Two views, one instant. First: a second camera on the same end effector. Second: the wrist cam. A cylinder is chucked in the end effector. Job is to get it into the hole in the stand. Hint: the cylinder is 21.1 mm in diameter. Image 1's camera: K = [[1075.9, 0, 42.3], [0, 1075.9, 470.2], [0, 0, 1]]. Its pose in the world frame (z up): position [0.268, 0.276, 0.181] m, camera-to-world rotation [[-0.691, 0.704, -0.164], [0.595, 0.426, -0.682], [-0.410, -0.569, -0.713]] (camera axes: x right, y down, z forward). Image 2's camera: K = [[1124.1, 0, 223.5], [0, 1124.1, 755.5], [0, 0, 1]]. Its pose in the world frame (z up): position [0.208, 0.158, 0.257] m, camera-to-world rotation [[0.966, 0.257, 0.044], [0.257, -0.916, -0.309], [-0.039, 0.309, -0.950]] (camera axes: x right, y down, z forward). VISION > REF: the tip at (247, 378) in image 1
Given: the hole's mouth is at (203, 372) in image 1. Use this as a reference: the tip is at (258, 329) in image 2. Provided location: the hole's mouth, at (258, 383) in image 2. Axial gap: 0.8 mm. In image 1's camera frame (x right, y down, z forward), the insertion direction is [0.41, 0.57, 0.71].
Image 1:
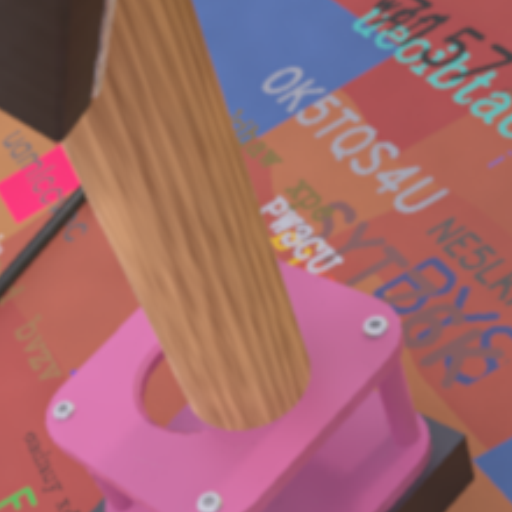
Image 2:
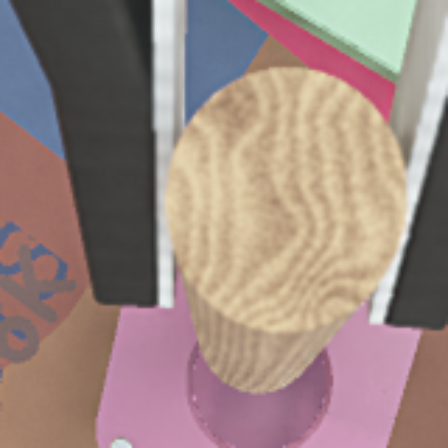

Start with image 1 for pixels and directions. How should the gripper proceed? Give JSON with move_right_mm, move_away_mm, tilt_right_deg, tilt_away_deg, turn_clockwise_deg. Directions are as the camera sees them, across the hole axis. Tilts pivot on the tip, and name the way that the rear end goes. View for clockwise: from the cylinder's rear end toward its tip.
{"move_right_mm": -6.3, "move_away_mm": 6.3, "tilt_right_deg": -1, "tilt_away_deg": 4, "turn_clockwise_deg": 0}
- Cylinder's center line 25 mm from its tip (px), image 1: (207, 279)
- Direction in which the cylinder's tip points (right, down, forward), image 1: [0.39, 0.53, 0.76]
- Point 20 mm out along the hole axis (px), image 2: (257, 382)
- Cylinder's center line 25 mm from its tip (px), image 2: (262, 312)
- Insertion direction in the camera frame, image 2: [0.04, -0.31, 0.95]
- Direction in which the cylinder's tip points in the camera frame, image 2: [0.01, -0.26, 0.97]
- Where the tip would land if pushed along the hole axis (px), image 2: (258, 330)
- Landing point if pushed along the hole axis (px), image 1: (248, 381)
